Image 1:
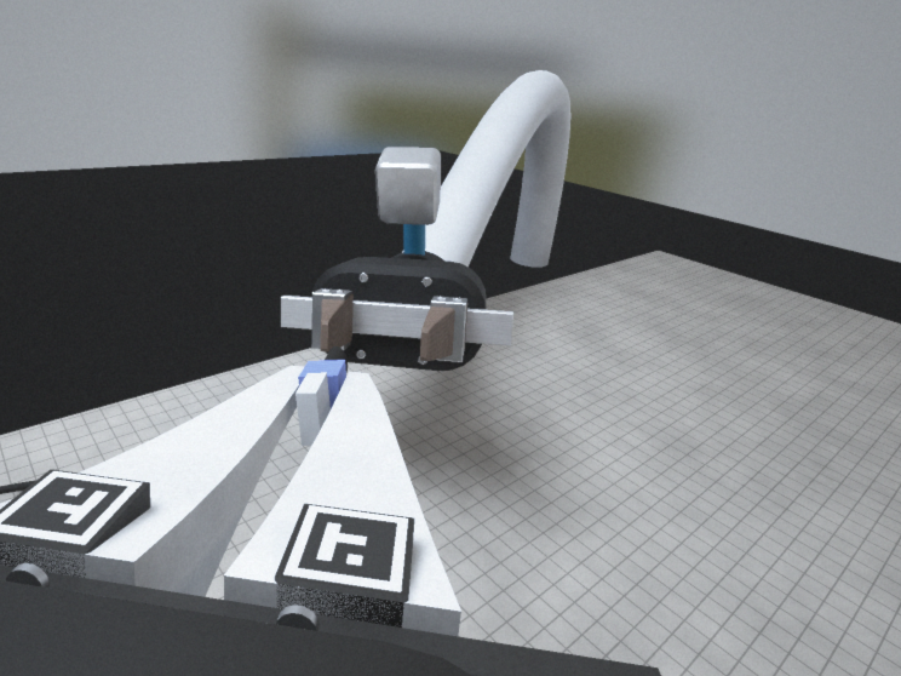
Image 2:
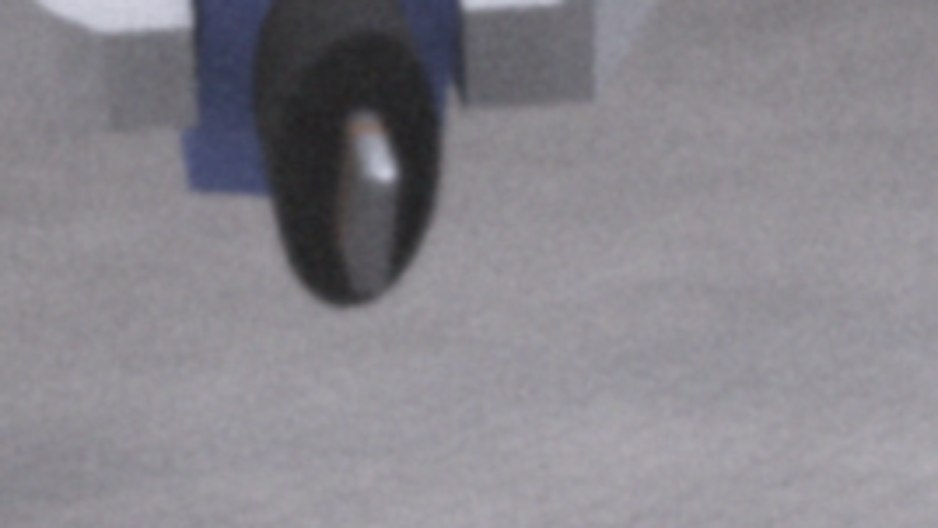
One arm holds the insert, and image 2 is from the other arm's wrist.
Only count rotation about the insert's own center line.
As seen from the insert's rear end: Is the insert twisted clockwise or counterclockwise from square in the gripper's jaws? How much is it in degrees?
8° counterclockwise
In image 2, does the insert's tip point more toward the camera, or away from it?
toward
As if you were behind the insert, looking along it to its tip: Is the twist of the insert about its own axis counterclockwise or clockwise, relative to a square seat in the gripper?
counterclockwise
